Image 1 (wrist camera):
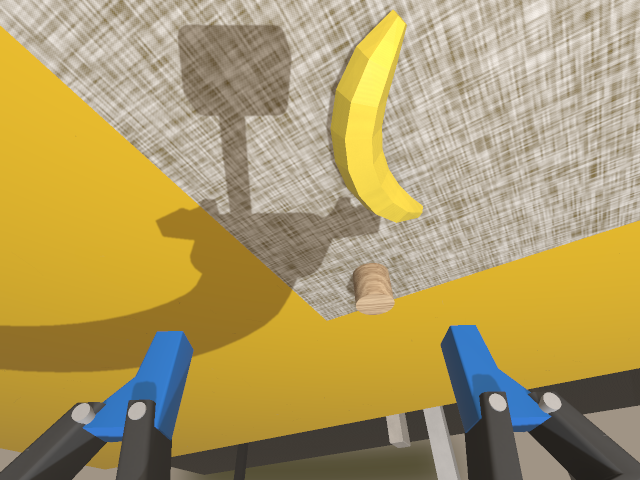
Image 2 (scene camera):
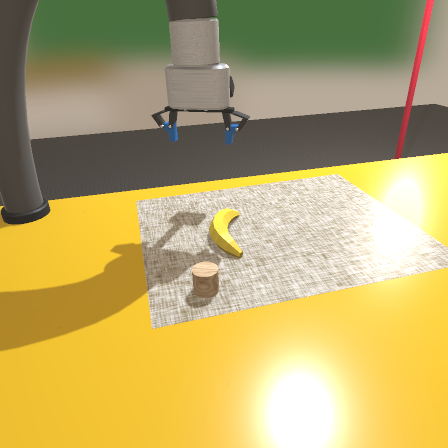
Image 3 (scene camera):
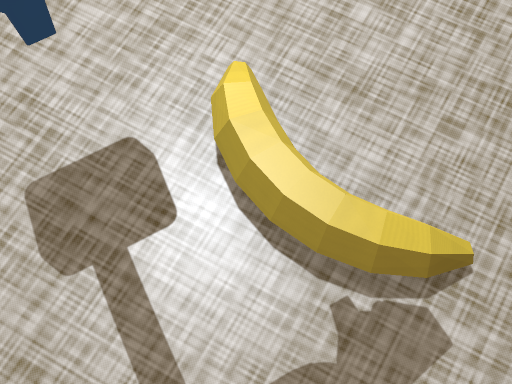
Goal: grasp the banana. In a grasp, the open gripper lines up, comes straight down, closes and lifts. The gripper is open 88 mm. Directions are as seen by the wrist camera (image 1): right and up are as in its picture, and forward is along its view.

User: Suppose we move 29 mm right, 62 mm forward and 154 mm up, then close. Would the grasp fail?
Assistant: Yes

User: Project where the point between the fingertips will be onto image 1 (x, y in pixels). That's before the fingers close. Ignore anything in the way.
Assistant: [373, 8]

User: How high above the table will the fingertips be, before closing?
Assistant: 11 mm
